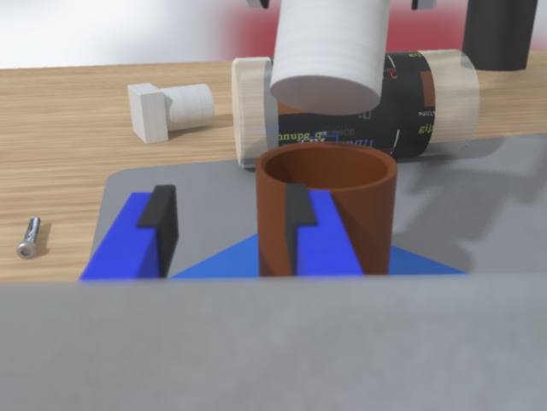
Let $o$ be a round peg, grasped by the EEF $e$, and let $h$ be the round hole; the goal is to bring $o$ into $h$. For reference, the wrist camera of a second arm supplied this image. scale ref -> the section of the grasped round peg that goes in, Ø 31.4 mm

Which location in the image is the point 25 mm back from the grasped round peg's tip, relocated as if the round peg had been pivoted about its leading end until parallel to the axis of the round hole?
(326,3)
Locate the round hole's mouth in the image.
(325,163)
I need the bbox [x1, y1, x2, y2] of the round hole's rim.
[264, 143, 387, 187]
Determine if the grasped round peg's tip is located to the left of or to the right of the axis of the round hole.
left
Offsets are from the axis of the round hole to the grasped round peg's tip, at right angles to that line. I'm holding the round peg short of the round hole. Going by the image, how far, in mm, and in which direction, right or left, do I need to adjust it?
0.9 mm, right
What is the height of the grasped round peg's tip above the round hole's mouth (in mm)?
19.6 mm
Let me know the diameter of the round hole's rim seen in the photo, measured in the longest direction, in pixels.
123 px
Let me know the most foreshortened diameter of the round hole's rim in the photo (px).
43 px
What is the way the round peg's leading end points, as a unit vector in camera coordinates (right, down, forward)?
[-0.13, 0.98, -0.14]
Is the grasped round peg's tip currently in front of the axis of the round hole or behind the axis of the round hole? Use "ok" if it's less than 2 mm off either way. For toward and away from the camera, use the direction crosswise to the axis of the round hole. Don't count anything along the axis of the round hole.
ok
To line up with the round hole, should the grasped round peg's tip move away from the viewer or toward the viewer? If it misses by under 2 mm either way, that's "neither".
neither
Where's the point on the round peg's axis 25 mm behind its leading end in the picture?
(334,15)
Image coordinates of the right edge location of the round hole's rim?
(387,164)
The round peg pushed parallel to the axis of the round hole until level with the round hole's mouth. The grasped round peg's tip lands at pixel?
(322,161)
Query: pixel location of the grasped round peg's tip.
(324,96)
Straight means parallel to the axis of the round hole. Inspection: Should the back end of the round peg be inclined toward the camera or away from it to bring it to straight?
The back end should be inclined 33° toward the camera.
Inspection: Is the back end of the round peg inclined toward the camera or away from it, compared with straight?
The back end is inclined 33° away from the camera.
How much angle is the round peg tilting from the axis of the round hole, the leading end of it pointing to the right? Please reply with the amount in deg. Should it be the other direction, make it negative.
-5
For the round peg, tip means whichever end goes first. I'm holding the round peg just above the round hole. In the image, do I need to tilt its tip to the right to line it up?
Yes
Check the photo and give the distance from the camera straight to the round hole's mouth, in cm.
15.9 cm
